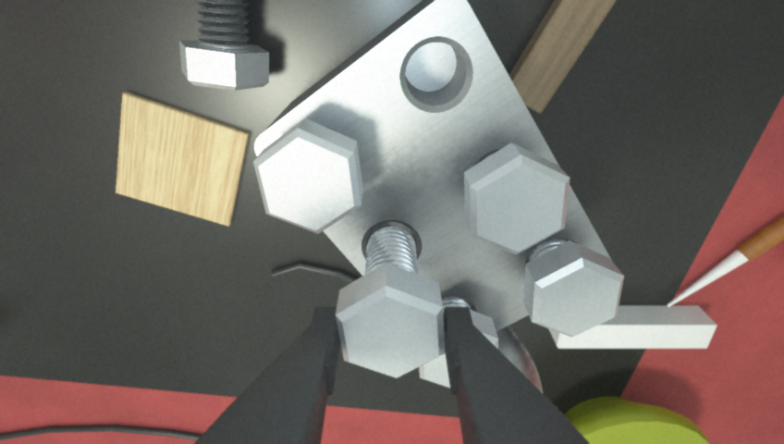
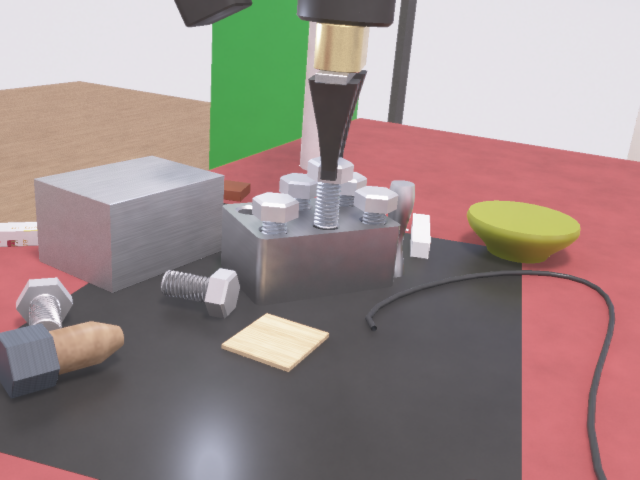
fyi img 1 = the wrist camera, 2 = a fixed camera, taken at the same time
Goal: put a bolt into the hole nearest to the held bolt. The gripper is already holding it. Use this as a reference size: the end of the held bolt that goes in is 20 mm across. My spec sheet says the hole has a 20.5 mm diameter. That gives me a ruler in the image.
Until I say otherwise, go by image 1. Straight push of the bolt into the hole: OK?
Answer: Yes. It's lined up and straight, so slide it straight in.
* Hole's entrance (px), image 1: (391, 246)
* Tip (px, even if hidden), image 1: (391, 246)
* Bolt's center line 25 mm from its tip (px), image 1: (391, 283)
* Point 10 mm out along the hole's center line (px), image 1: (391, 260)
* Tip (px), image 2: (325, 224)
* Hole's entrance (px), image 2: (325, 225)
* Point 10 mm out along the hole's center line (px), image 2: (326, 213)
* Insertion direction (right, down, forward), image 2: [-0.08, 0.94, 0.34]
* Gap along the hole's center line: 0 mm
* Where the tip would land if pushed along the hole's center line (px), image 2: (325, 225)
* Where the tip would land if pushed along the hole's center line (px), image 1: (391, 246)
